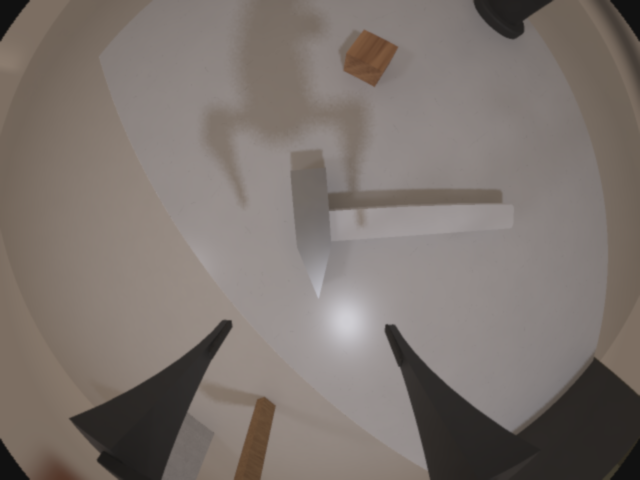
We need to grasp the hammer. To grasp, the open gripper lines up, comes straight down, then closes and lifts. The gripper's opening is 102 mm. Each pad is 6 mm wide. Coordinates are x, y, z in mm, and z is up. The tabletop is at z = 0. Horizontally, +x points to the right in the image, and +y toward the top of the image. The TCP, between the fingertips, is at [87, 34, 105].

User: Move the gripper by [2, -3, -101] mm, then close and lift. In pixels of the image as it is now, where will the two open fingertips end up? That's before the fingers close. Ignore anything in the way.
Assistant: [267, 276] and [363, 277]

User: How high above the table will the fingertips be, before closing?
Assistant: 5 mm

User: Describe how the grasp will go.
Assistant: It swings in the fingers, since they grip too far from its center of mass.

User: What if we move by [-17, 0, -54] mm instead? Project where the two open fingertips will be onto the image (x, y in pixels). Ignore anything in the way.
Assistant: [236, 290] and [351, 294]

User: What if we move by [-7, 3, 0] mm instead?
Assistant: [223, 319] and [375, 324]

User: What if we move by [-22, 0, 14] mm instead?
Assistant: [195, 330] and [353, 341]

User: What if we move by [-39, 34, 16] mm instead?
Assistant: [163, 282] and [326, 293]
